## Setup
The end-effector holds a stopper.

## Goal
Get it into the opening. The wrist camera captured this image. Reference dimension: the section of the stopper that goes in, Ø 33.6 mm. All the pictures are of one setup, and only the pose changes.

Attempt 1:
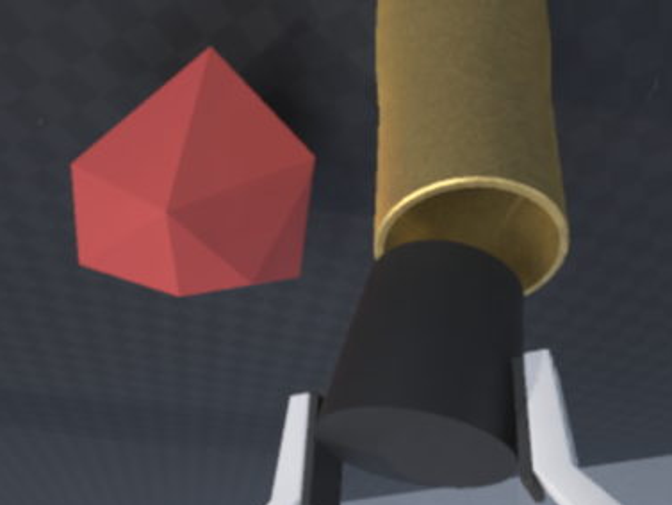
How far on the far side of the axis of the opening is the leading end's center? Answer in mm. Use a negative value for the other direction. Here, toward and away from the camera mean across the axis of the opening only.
2.9
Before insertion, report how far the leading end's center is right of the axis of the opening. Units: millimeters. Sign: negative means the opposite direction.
-5.1
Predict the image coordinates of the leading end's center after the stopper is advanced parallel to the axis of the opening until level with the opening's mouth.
(445, 265)

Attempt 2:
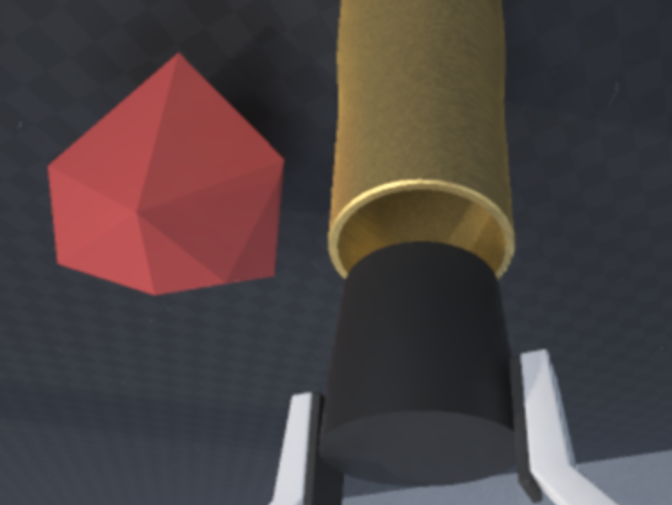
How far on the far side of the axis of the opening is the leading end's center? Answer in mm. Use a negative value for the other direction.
0.0
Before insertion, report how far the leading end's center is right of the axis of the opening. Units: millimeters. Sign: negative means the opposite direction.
0.0
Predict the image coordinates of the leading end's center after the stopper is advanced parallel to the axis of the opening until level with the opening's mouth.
(421, 253)

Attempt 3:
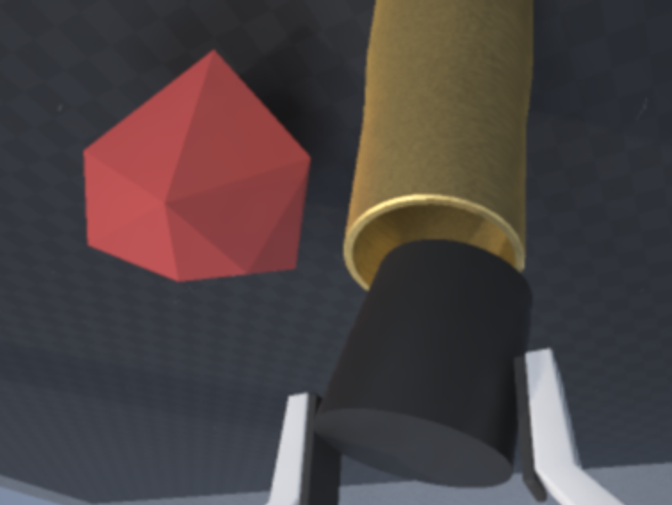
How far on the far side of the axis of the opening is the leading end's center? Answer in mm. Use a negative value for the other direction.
-5.4
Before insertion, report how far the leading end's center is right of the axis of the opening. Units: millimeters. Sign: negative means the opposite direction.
4.7
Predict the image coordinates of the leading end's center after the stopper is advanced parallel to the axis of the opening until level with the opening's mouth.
(457, 248)

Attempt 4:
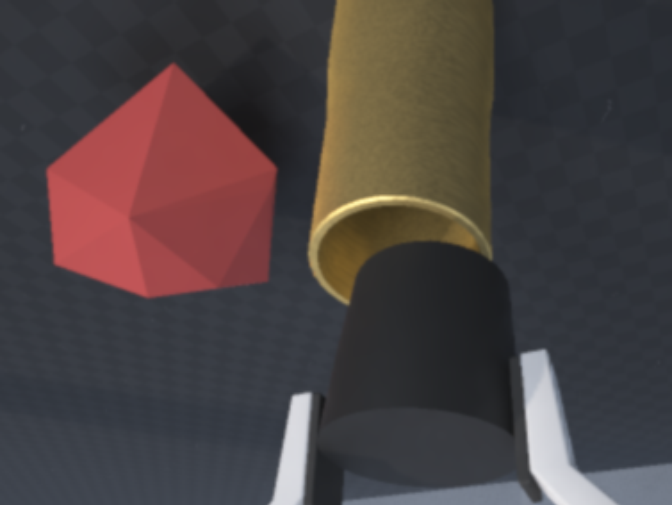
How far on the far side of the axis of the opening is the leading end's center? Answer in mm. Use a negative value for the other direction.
-2.5
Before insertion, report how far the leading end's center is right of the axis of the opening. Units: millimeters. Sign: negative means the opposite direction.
6.6
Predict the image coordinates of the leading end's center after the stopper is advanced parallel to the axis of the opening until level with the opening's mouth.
(432, 260)

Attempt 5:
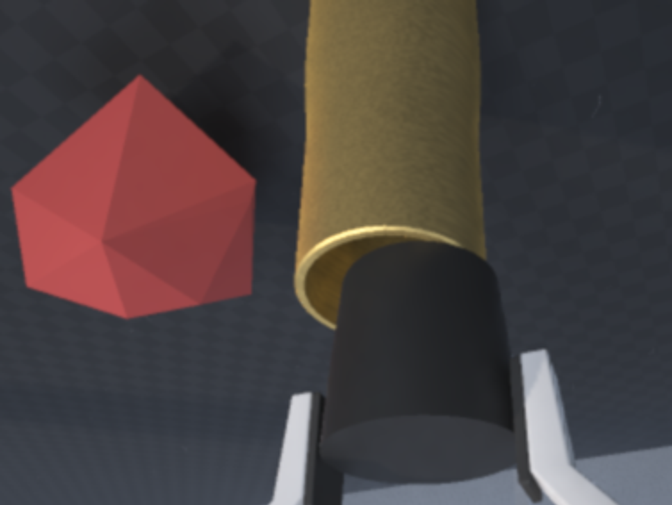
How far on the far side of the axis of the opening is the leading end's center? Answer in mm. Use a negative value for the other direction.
-0.7
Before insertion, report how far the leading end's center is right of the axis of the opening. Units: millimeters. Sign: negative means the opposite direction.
5.6
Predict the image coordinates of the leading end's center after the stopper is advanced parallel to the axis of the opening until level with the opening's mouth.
(420, 292)

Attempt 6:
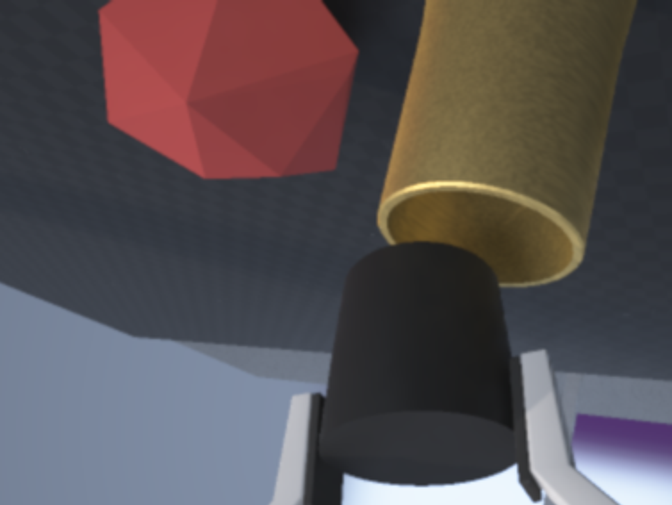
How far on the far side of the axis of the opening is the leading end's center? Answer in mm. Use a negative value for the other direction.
10.2
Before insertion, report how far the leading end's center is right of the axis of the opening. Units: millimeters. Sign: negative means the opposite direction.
-8.4
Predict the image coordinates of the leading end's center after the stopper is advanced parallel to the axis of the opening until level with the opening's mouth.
(429, 257)

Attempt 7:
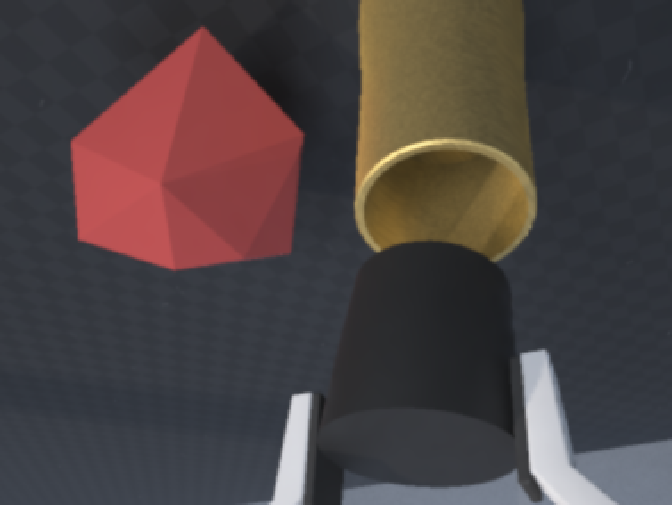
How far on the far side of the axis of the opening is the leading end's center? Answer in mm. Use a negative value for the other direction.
0.8
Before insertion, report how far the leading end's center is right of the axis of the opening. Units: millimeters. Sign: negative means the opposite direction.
-2.9
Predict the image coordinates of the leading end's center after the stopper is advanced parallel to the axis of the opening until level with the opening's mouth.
(431, 220)

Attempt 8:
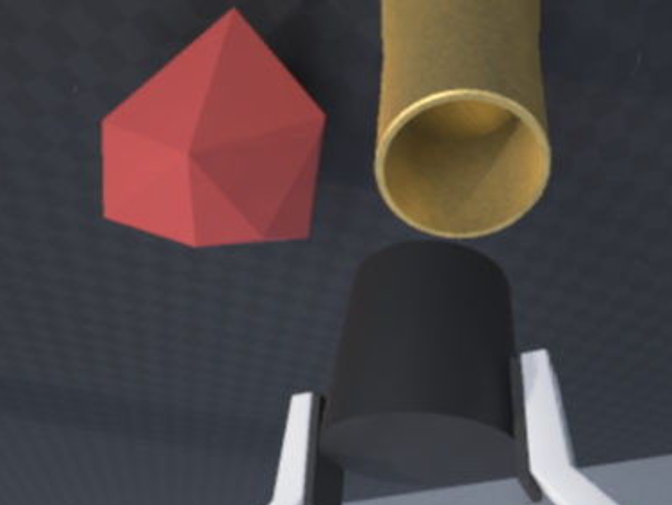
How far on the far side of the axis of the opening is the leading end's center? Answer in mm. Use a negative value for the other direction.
2.0
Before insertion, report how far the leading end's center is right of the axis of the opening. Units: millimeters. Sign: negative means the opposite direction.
-6.4
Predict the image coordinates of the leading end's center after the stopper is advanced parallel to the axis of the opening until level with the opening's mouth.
(433, 182)
